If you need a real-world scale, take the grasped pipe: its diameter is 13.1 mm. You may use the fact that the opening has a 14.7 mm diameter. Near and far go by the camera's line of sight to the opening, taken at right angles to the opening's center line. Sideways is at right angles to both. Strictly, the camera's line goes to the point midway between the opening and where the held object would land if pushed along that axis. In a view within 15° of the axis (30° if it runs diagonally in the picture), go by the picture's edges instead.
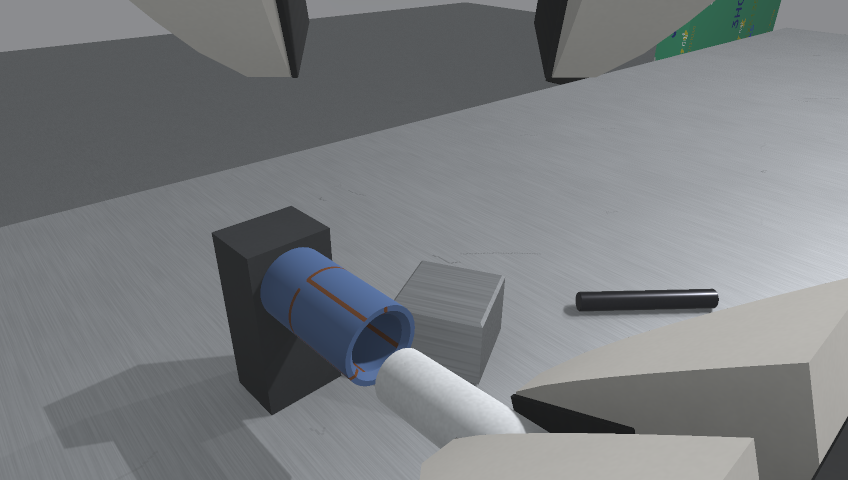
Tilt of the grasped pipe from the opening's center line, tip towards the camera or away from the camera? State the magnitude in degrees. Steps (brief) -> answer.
Tip at [400, 377]
20 mm back along its center line: [464, 421]
If it were straight, that would be at [470, 429]
The difference has a component of 8.3 px towards the camera
At about 2.47 px/mm, that's 8.3 / 2.47 = 3.4 mm
Its rear end leans asin(3.4 / 20) = 10° that way, so its tip points away from the camera
=> away, 10°
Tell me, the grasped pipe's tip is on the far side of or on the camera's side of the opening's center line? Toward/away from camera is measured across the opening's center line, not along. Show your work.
Tip at [400, 377], opening at [381, 346]
Gap along the axis ≈ 10.9 mm
Pushed straight in, it lands at [368, 352]
Its miss has a component of 6.9 px towards the camera
Scale that way ≈ 2.74 px/mm
Offset = 6.9 / 2.74 = 2.5 mm
=> camera's side
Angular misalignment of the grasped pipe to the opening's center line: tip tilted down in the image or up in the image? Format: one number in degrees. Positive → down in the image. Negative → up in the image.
2
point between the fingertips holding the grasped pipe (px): [493, 456]
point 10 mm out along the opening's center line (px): [411, 367]
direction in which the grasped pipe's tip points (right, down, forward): [-0.62, -0.24, 0.75]
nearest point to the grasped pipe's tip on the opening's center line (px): [414, 369]
